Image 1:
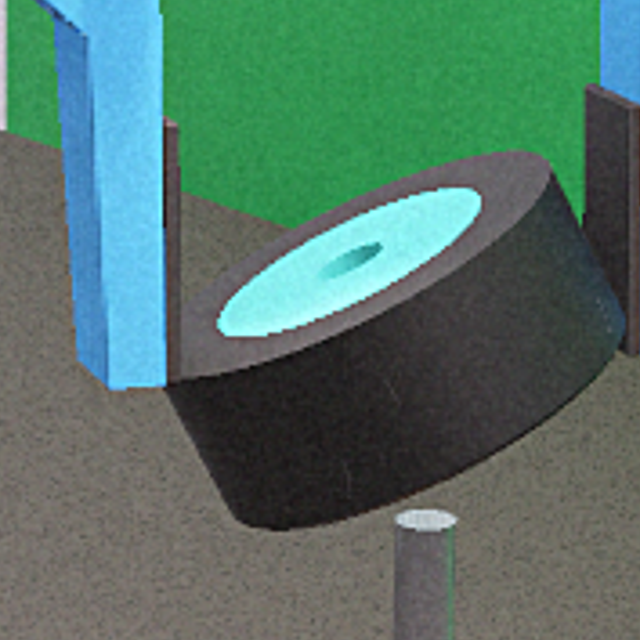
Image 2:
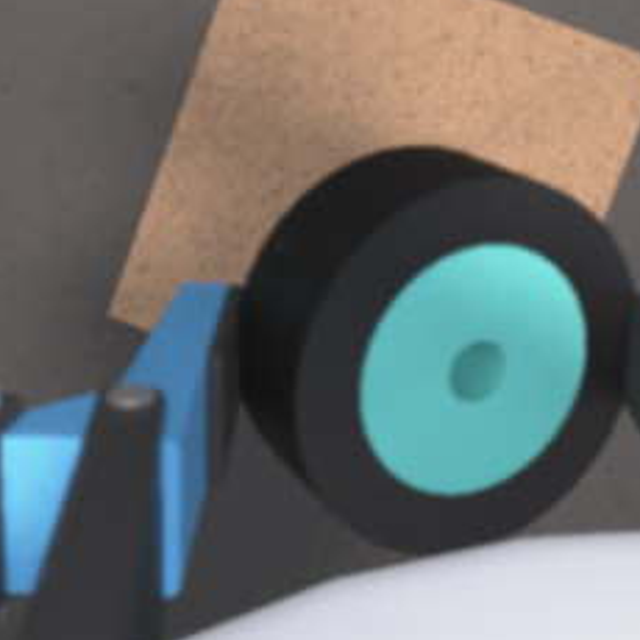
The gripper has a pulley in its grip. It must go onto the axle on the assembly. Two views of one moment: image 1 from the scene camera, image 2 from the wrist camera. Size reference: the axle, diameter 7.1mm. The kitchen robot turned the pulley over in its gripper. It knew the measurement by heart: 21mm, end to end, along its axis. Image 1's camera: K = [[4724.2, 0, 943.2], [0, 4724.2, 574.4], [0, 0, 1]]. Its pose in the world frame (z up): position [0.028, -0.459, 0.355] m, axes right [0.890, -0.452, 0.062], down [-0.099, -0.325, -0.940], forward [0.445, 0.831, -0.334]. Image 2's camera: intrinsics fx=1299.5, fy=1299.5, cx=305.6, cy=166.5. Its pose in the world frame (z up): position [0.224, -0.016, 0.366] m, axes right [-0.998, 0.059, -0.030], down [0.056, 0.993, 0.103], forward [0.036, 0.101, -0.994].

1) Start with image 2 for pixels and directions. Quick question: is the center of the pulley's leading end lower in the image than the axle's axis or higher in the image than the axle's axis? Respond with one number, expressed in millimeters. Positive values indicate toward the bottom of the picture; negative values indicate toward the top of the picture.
2.9

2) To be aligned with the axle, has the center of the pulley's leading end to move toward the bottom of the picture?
No

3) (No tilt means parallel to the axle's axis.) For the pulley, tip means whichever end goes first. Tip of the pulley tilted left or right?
Left

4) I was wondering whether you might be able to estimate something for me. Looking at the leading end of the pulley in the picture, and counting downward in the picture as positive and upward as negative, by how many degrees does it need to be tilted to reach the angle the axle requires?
+7.2°

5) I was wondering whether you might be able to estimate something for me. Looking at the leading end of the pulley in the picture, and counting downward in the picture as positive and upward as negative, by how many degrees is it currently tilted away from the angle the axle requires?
-7.2°

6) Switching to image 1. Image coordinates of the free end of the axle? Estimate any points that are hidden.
[425, 519]

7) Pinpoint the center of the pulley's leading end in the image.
[429, 416]

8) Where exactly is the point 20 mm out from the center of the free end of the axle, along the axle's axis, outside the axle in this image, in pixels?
[430, 353]

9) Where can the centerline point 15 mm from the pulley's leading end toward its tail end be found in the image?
[371, 304]

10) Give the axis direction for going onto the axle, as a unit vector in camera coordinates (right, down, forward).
[-0.06, 0.94, 0.33]

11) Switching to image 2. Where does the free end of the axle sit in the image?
[403, 283]

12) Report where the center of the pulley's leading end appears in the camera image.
[398, 319]

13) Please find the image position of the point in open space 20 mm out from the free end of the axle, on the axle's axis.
[409, 312]

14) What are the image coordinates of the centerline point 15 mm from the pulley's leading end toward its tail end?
[454, 356]

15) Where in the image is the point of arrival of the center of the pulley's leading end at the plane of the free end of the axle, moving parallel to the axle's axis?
[395, 302]

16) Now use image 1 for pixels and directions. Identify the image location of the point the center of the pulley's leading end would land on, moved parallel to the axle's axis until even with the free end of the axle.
[427, 510]
